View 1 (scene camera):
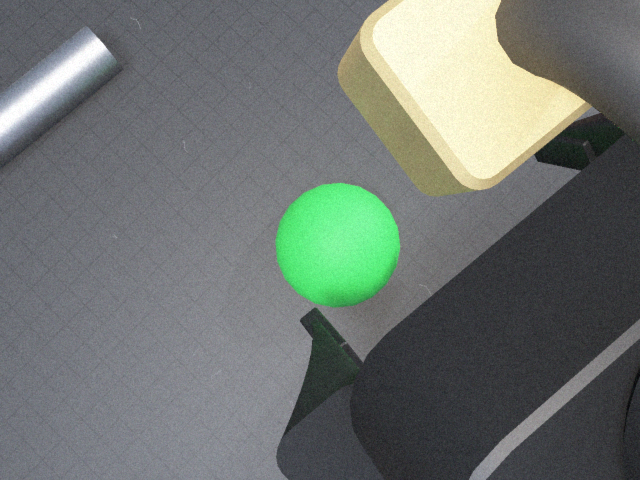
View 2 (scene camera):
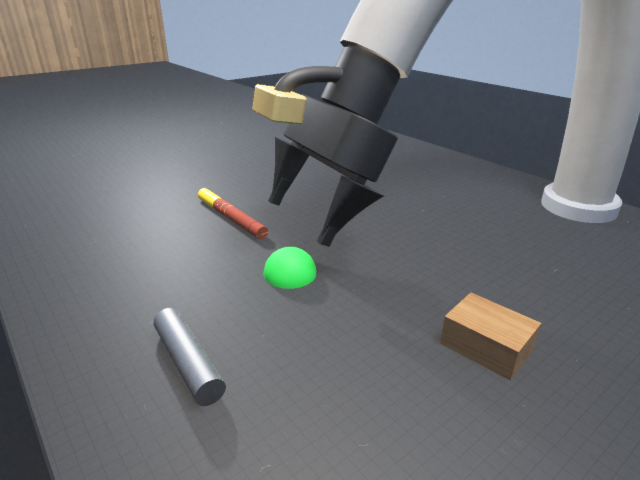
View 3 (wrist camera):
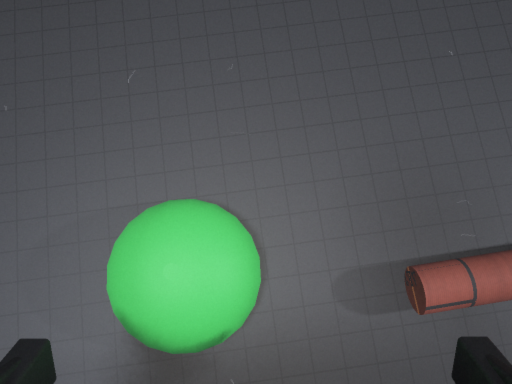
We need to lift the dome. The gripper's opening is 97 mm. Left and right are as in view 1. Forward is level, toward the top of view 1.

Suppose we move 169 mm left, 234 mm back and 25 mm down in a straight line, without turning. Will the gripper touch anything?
Yes.
